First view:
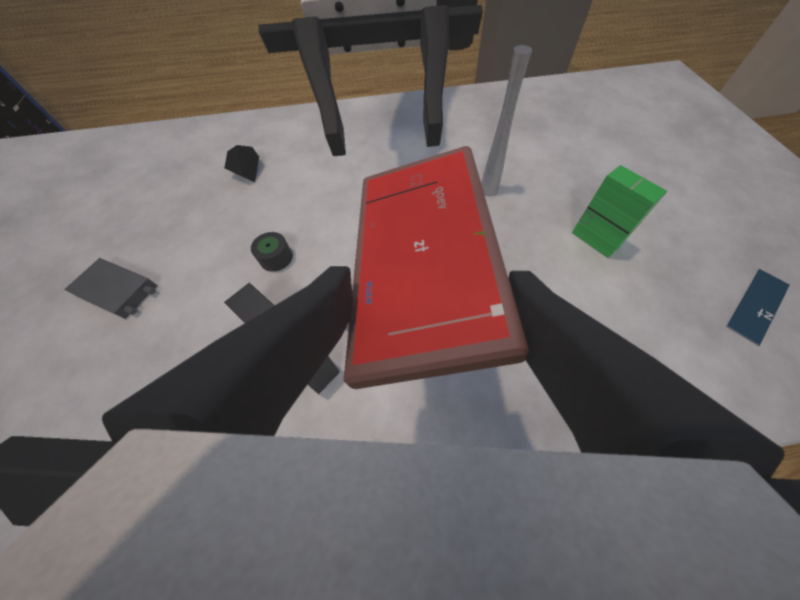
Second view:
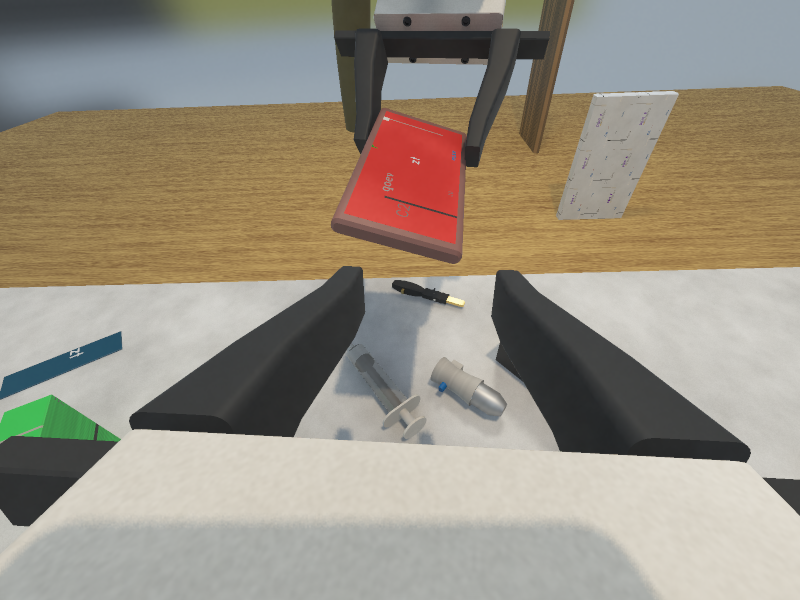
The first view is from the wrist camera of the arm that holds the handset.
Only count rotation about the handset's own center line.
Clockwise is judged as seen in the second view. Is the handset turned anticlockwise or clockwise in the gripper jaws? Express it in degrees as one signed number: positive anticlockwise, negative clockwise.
-16.5

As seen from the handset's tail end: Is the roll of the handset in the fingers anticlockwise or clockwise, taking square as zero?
anticlockwise
